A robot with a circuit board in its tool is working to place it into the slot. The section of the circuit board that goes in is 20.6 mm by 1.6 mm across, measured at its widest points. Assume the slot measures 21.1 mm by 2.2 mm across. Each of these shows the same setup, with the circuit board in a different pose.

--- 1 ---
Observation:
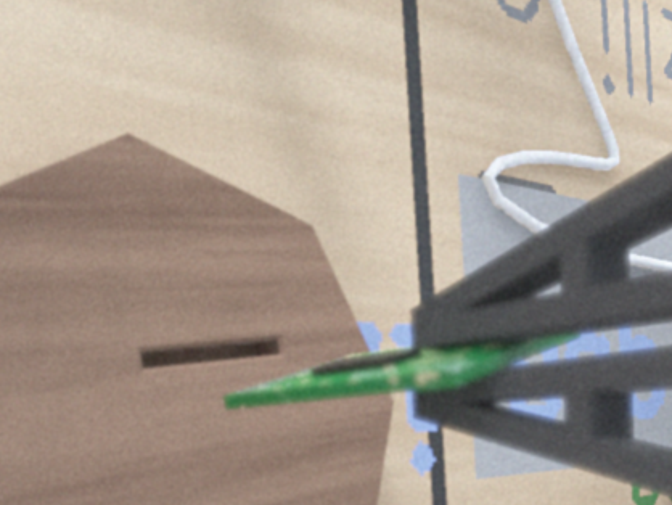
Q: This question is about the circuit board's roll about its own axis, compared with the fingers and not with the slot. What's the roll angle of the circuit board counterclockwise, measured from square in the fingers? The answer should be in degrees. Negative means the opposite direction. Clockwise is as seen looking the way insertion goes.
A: 17
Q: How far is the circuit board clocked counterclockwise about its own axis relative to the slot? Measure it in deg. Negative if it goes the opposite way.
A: 8
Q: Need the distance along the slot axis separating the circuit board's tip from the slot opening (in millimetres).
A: 15.9

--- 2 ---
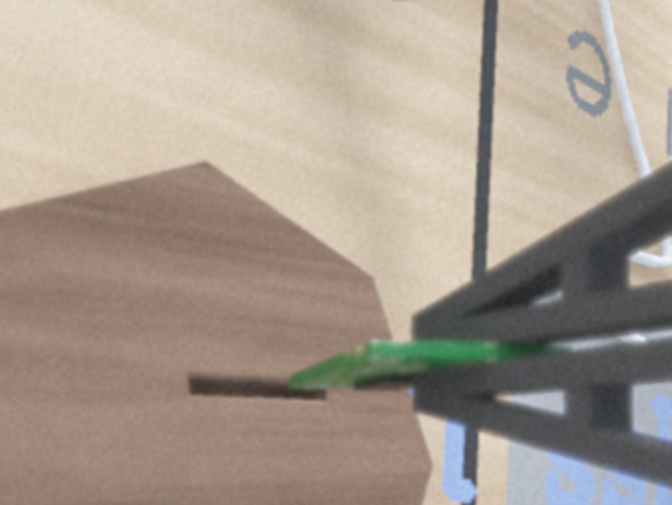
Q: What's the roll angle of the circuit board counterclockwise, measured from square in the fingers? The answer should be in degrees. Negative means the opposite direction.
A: 0
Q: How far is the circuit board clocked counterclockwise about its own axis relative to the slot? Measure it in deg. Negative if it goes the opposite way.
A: 0
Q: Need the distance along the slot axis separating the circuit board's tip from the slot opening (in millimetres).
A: 11.0

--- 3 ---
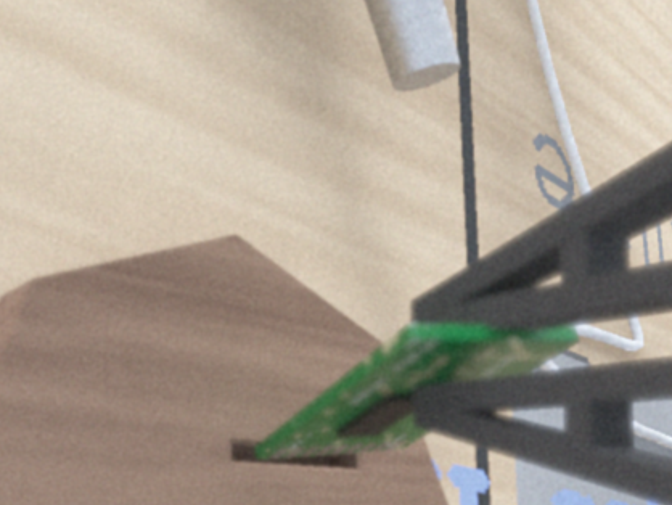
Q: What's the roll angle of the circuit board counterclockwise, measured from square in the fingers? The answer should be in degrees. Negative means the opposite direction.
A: 3
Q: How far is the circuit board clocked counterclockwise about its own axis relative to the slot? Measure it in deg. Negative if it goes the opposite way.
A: 3
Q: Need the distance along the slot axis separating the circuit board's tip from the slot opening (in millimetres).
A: 5.7
